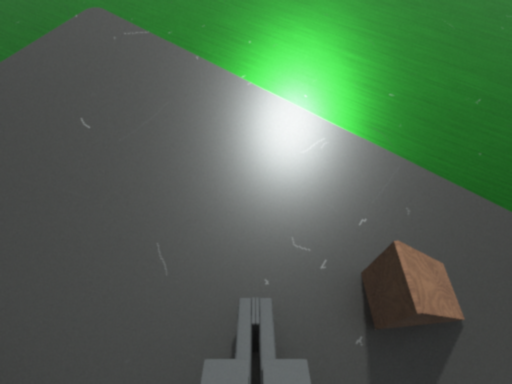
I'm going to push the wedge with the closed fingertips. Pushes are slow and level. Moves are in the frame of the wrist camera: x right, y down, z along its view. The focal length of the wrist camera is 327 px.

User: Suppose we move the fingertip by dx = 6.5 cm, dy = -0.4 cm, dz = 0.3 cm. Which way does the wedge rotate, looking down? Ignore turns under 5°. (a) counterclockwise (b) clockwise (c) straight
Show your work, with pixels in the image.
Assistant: The push goes from (255, 311) to (380, 300).
In the image, it goes mostly right.
The center of mass is at (410, 289). Projected to the push's height, it's at (403, 293).
The push's line passes through the center of mass.
Pushing right, through the center of mass, slides it with almost no turn.
Answer: c

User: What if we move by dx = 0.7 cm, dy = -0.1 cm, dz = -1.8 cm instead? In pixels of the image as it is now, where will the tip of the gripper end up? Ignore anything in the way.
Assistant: (270, 322)

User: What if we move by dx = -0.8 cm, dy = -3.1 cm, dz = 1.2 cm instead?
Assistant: (241, 246)

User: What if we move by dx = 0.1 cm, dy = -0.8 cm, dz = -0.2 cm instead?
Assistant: (258, 297)
